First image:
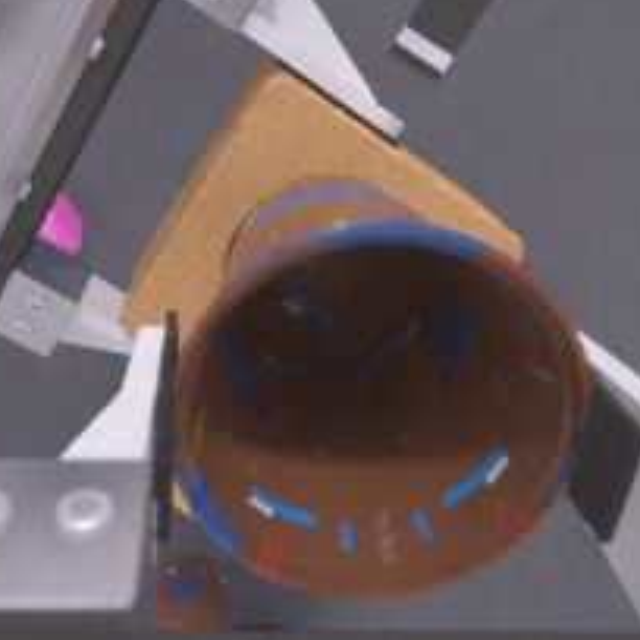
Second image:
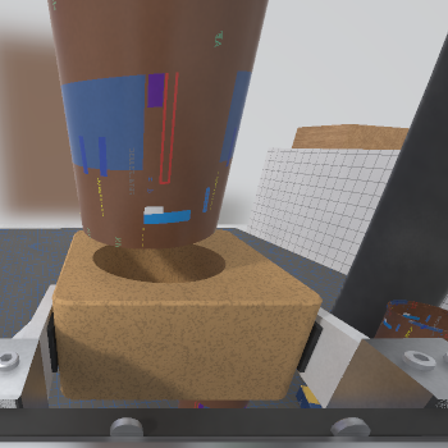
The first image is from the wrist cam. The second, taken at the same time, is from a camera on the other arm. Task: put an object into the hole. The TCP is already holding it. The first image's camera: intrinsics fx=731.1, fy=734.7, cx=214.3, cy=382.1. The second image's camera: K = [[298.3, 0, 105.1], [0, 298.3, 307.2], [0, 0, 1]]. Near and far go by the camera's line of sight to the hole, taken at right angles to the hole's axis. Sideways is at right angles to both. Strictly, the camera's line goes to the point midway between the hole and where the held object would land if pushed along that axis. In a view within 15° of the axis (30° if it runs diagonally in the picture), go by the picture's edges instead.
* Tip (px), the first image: (325, 272)
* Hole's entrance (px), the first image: (317, 274)
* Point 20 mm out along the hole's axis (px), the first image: (330, 310)
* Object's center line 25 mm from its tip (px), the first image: (337, 311)
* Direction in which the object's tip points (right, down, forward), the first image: [0.05, -0.41, 0.91]
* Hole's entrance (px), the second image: (157, 257)
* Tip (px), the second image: (147, 223)
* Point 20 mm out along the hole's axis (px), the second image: (162, 193)
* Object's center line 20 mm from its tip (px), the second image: (150, 150)
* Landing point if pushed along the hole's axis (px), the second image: (145, 260)
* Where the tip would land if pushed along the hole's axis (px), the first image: (318, 252)

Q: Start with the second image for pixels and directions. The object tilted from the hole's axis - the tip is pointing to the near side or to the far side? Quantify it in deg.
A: 6° to the far side

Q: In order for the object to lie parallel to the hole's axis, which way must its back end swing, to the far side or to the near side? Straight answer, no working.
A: Far side

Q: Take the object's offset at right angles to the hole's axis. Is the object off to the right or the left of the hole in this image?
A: The left

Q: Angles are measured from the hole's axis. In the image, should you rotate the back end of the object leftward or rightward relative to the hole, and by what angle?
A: Rightward, 2°

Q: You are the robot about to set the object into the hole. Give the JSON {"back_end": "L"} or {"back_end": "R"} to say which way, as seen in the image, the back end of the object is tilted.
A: {"back_end": "L"}

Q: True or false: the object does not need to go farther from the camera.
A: False

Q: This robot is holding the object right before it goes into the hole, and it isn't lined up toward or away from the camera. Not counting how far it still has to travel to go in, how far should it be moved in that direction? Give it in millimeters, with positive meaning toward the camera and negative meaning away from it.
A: -3.6 mm

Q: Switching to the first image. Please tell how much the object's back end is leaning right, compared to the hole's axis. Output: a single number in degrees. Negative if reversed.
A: -1

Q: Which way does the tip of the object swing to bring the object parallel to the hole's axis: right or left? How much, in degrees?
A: 1° left
